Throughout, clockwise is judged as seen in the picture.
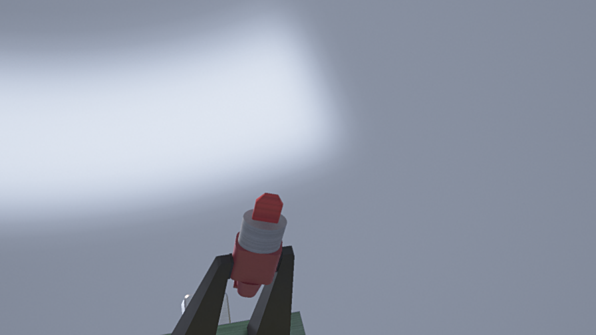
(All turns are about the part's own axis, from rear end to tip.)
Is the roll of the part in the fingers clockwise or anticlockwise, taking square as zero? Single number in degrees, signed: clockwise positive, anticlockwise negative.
18.2
